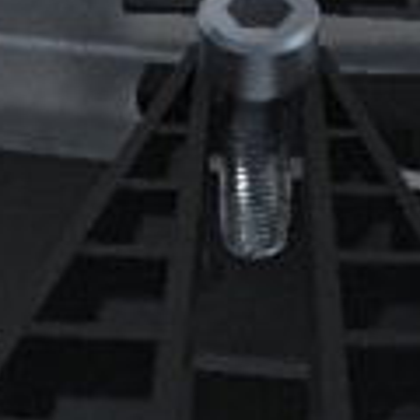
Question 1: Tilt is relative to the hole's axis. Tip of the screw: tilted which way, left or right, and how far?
3° to the right

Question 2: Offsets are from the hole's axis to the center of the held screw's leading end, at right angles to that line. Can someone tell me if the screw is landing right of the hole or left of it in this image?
It's landing right of it.

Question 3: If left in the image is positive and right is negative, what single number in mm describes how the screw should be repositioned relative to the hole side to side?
+7.3 mm

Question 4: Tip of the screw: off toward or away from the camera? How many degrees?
Away, 9°

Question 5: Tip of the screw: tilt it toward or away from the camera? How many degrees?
Toward, 9°

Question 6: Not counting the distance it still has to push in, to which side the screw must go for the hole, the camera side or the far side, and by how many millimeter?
To the far side, 5.2 mm.
